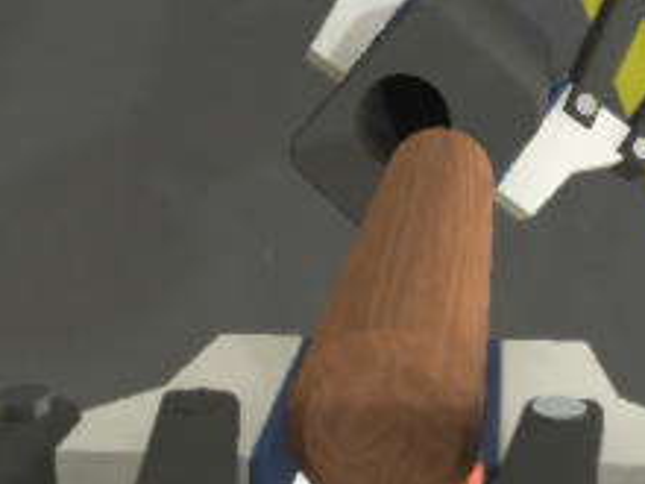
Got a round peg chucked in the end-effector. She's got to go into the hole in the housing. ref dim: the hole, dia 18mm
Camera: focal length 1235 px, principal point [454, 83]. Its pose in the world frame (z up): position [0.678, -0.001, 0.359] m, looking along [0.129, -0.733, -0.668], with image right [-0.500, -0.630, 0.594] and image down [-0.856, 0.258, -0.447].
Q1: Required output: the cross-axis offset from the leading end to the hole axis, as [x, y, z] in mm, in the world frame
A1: [9.8, 4.4, -3.4]
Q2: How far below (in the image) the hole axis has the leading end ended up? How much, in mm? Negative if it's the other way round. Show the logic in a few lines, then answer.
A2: Leading end at [440, 178], hole at [402, 122]
Gap along the axis ≈ 20.8 mm
Pushed straight in, it lands at [455, 153]
Its miss has a component of 30.1 px toward the bottom of the picture
Scale that way ≈ 5.36 px/mm
Offset = 30.1 / 5.36 = 5.6 mm
So: 5.6
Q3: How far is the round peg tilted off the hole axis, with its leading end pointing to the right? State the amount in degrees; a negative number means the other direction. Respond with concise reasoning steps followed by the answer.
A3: Leading end at [440, 178]
50 mm back along its center line: [420, 266]
If it were straight, that would be at [390, 264]
The difference has a component of 29.7 px to the right
At about 7.79 px/mm, that's 29.7 / 7.79 = 3.8 mm
Its rear end leans asin(3.8 / 50) = 4° that way, so its leading end points to the left
So: -4
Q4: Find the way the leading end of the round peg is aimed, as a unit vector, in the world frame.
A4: [0.23, -0.79, -0.57]
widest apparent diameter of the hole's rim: 98 px
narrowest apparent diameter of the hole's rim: 95 px
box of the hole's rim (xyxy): [354, 74, 450, 169]
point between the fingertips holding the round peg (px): [401, 380]
